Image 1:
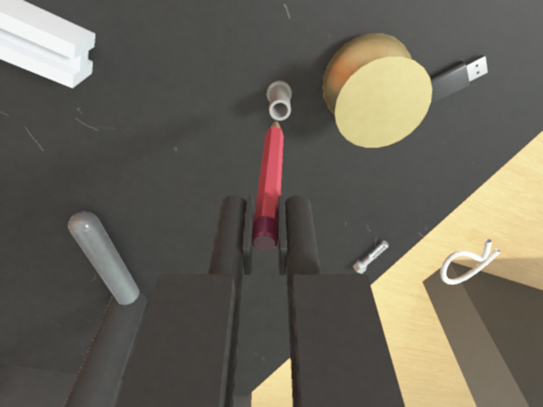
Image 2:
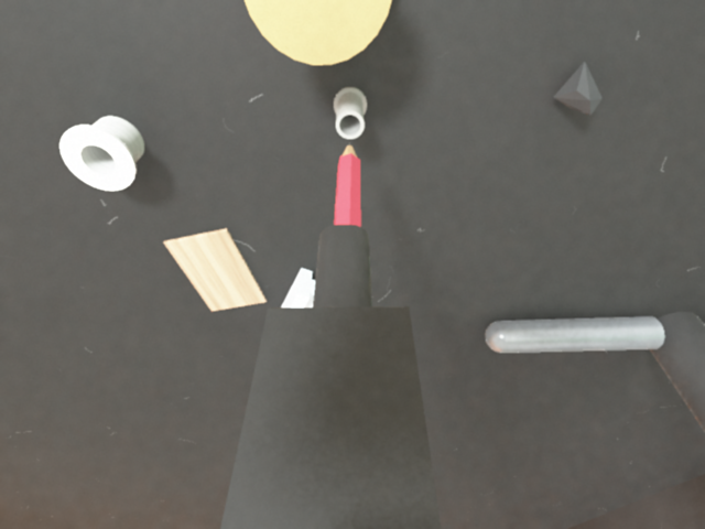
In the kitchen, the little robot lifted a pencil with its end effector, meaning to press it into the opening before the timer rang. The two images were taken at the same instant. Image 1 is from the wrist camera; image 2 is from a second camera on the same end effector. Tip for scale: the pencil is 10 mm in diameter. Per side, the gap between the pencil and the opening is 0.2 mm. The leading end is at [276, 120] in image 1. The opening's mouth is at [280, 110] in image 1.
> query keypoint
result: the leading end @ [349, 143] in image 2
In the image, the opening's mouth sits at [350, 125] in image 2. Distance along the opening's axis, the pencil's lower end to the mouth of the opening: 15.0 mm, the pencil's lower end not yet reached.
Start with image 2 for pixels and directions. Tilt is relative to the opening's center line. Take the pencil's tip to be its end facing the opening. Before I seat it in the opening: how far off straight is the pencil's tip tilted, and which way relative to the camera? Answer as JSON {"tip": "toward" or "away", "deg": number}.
{"tip": "toward", "deg": 3}
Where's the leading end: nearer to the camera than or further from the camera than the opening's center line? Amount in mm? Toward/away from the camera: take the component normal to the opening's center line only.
Further, 2.8 mm
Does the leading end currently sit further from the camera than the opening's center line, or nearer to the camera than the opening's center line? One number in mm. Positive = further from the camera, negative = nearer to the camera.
2.8
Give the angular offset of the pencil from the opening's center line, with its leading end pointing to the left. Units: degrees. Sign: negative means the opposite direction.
-1
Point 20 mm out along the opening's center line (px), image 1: [280, 124]
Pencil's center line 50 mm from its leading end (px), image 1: [271, 165]
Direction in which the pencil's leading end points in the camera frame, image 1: [0.06, -0.66, 0.75]
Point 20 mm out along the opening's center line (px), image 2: [349, 142]
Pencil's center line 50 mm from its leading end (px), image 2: [347, 208]
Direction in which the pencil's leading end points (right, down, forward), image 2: [0.01, -0.71, 0.71]
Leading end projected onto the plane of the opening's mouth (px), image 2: [349, 130]
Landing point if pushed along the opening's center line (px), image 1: [275, 110]
